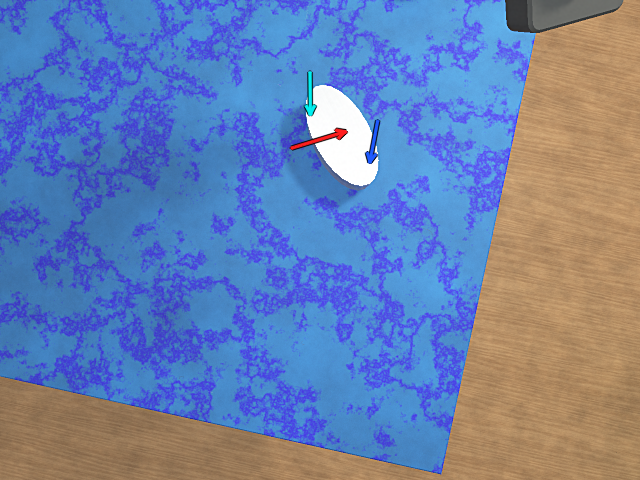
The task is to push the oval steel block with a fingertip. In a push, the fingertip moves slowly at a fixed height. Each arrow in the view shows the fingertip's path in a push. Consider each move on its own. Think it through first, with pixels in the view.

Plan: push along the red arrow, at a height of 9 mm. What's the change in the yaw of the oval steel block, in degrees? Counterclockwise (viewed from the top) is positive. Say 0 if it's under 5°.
Center of mass: (341, 139)
Path: (291, 147) to (345, 131)
Looking along the push, its line passes 10 mm left of the center of mass.
Pushing on the left turns it clockwise.
Answer: -36

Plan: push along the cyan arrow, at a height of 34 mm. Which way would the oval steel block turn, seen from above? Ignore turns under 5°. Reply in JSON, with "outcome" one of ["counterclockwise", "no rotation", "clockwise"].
Center of mass: (341, 139)
Path: (309, 72) to (310, 114)
Looking along the push, its line passes 33 mm right of the center of mass.
Pushing on the right turns it counterclockwise.
Answer: {"outcome": "counterclockwise"}
